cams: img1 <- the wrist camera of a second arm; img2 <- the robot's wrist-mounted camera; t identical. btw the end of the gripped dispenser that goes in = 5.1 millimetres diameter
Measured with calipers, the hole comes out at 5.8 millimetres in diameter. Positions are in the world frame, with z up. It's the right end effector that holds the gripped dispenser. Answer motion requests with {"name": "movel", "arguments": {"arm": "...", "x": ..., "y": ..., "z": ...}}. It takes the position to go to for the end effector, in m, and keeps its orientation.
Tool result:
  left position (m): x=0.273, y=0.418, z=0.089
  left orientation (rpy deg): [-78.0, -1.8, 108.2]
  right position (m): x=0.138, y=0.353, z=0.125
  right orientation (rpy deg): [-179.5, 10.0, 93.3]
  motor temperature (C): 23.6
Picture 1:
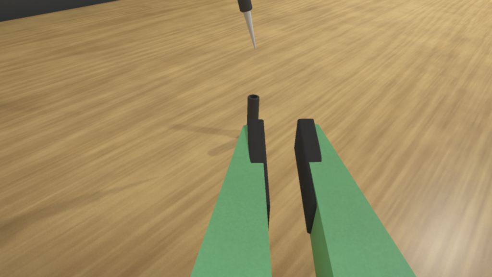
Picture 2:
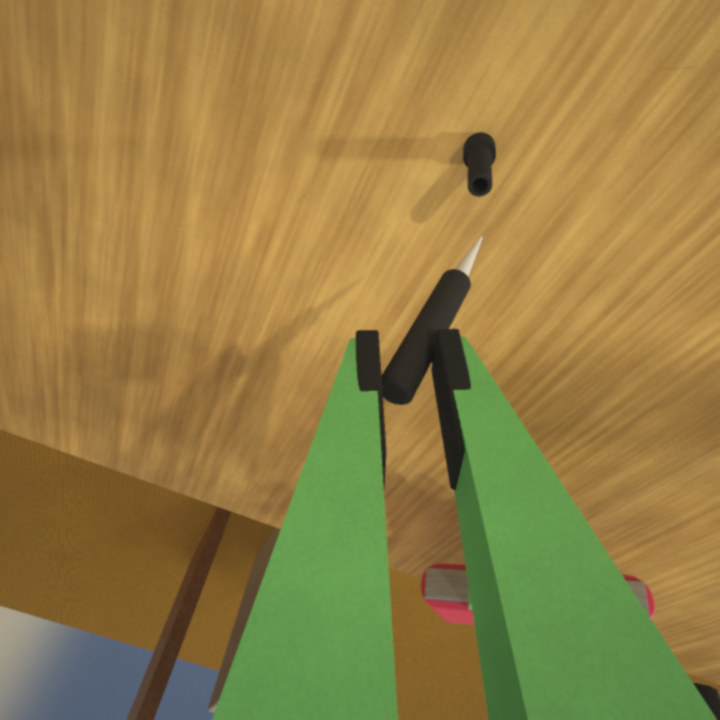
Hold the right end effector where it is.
{"name": "movel", "arguments": {"arm": "right", "x": 0.138, "y": 0.353, "z": 0.125}}
